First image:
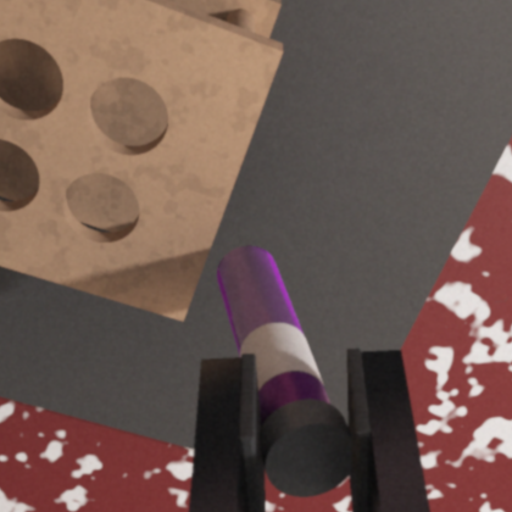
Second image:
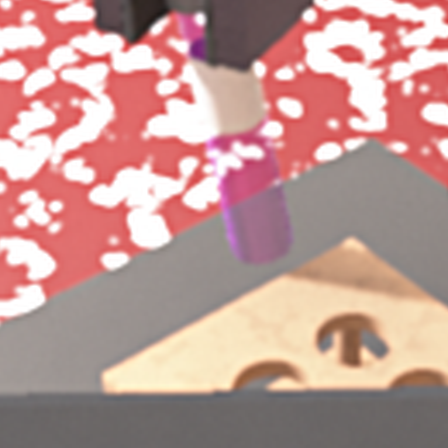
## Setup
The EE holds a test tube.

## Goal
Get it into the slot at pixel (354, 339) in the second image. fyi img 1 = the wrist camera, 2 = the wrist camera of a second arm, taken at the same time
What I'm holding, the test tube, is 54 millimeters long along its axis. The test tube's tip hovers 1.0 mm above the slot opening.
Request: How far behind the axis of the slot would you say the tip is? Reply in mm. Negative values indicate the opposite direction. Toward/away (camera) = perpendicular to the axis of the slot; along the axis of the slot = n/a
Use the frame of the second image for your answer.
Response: 22
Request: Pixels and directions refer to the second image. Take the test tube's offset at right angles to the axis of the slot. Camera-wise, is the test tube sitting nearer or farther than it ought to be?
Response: farther
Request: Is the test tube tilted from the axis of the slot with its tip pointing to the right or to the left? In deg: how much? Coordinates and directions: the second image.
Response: Right, 9 degrees
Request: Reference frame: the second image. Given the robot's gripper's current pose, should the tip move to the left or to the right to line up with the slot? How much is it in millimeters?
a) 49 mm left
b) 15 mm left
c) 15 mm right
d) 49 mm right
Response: c
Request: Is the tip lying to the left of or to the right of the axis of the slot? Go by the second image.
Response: Left
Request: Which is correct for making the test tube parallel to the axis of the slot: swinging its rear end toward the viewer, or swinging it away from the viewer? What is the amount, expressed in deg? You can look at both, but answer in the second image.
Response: Toward, 5 degrees
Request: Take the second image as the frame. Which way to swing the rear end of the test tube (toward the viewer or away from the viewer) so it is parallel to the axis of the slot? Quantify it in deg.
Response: Toward, 5 degrees
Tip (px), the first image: (245, 270)
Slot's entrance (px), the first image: (101, 208)
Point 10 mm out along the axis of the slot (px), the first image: (93, 236)
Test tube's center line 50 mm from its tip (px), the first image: (304, 442)
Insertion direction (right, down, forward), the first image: [-0.03, -0.62, 0.78]
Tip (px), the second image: (263, 248)
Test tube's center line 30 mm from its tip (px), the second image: (230, 99)
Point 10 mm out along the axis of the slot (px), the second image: (354, 292)
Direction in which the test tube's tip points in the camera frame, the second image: [0.15, 0.85, 0.51]
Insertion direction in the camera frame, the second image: [-0.02, 0.82, 0.58]
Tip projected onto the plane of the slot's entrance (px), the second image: (263, 252)
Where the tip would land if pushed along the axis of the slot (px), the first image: (245, 267)
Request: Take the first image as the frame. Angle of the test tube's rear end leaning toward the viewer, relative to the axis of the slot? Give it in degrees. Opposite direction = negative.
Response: 3
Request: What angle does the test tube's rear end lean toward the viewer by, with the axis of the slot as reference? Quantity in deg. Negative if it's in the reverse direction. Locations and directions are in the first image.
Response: 3
